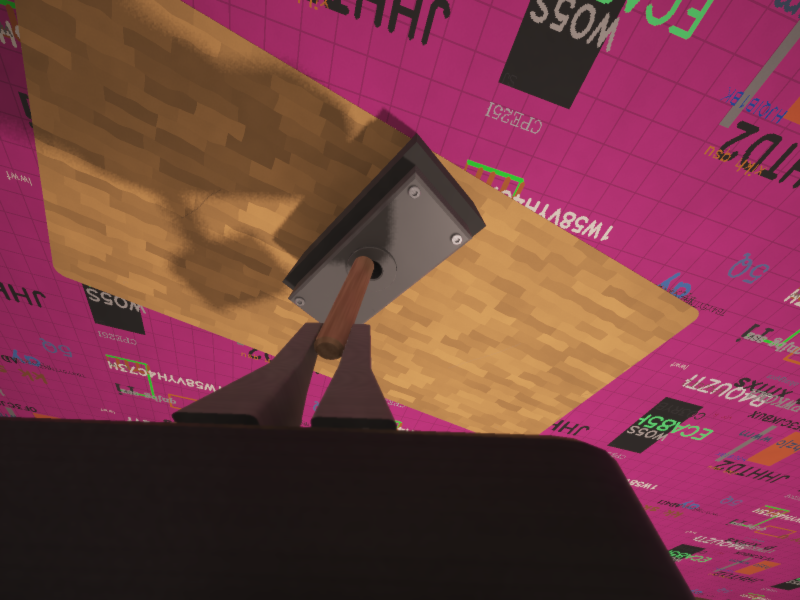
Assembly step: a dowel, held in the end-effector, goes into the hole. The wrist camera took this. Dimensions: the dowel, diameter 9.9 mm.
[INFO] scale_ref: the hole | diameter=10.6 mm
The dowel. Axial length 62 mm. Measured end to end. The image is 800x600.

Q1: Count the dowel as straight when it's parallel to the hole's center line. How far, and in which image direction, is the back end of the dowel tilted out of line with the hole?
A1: 2.4° to the left
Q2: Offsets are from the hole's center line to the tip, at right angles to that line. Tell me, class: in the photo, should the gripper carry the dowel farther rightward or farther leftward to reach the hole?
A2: It should carry it farther rightward.
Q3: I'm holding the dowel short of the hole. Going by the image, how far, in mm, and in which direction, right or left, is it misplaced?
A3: 4.1 mm, left
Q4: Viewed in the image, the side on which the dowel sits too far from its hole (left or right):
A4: Left
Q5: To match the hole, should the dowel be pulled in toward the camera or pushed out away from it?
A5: Pushed out
